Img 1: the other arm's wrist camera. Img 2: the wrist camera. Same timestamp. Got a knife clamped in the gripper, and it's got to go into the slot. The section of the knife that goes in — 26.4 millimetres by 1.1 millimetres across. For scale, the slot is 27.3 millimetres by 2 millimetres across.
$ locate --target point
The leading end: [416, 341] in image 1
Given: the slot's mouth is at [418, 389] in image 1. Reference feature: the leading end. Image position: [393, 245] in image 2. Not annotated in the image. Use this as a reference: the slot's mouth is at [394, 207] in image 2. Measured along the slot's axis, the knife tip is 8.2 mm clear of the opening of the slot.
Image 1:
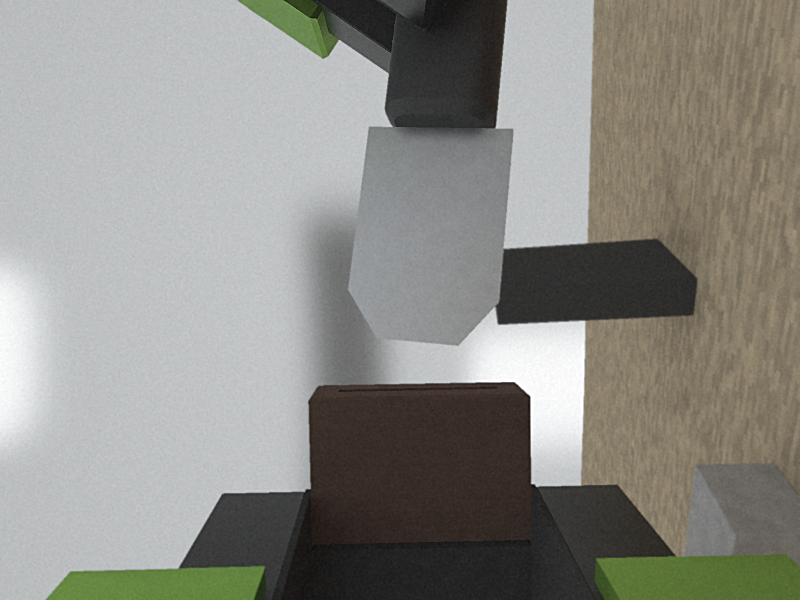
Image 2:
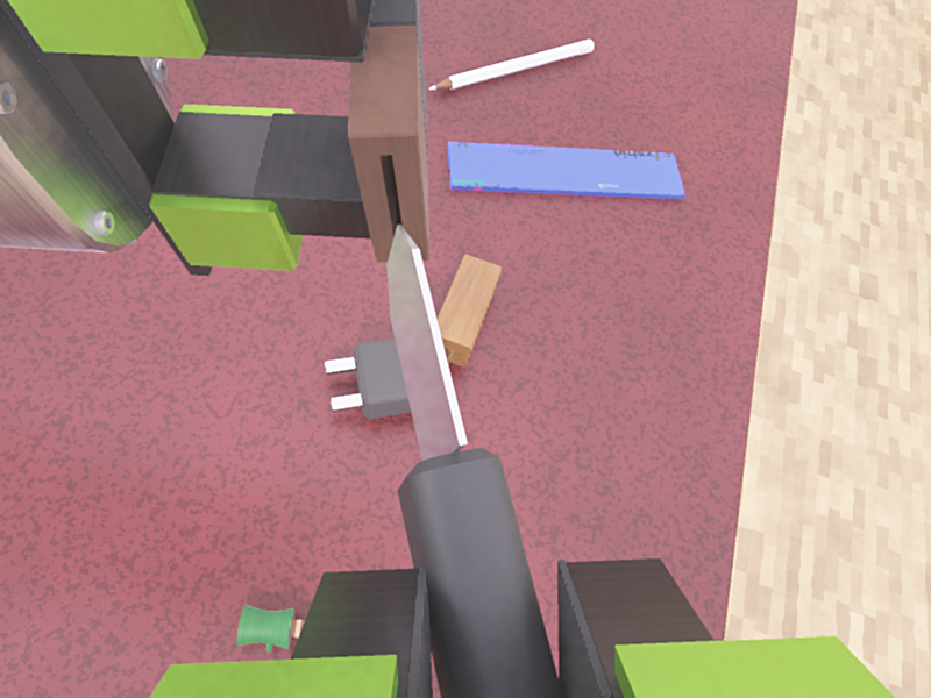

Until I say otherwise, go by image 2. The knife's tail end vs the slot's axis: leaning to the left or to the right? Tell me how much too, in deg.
Right, 12°

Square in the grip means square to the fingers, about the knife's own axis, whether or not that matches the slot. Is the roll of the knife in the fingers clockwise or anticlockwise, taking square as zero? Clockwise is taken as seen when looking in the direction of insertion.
Clockwise

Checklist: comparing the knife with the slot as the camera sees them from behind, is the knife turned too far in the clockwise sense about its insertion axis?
Yes

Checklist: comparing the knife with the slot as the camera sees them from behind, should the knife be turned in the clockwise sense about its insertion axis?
No

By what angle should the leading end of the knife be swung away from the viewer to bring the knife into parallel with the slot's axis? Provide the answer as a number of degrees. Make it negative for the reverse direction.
6

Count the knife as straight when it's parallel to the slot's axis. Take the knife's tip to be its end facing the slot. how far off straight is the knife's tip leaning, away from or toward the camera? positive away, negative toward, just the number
-6°
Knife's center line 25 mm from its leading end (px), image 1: [431, 201]
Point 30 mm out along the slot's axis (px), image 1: [415, 213]
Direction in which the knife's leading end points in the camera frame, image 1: [-0.11, 0.98, -0.15]
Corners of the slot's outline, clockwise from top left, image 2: [379, 155], [392, 154], [406, 250], [395, 250]
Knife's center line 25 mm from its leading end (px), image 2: [425, 380]
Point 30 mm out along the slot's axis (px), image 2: [393, 359]
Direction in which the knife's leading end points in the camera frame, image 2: [-0.24, -0.93, 0.29]
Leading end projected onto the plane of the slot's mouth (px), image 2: [393, 207]
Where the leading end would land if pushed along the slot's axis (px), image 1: [417, 389]

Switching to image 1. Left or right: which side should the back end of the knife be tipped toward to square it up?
Left

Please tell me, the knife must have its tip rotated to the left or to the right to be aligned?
To the right.

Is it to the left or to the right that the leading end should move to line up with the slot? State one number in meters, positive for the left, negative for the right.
-0.0001
